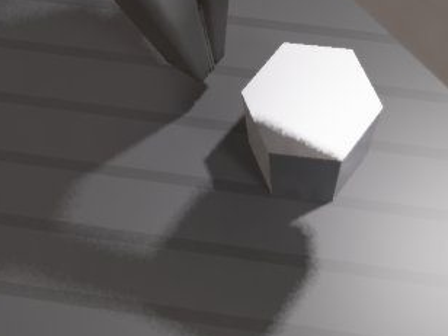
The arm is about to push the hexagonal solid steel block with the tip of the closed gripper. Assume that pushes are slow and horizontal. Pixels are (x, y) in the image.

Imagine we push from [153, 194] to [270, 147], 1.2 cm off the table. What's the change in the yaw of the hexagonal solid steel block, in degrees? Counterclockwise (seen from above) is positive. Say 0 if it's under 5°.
0
